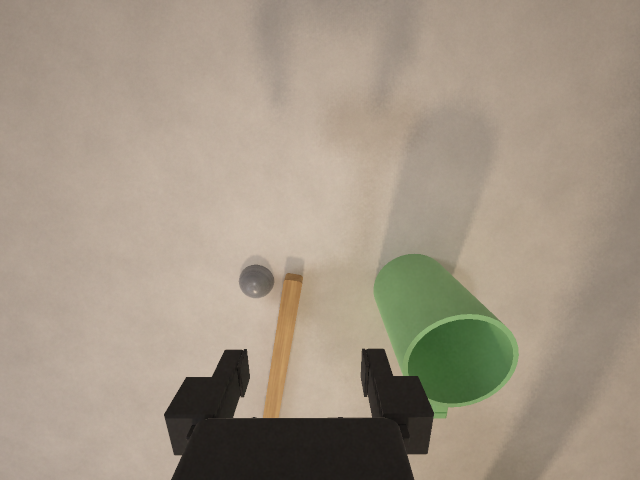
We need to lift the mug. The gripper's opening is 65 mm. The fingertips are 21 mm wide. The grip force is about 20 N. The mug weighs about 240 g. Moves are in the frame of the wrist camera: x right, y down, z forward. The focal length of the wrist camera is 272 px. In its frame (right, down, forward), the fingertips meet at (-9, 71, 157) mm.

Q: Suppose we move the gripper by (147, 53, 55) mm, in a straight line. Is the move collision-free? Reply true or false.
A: false

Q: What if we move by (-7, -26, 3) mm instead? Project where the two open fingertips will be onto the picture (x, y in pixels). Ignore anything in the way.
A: (237, 317) and (347, 316)

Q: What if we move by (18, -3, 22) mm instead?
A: (284, 344) and (383, 343)

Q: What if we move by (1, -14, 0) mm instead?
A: (250, 338) and (362, 337)

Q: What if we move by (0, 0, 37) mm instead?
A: (262, 339) and (353, 339)
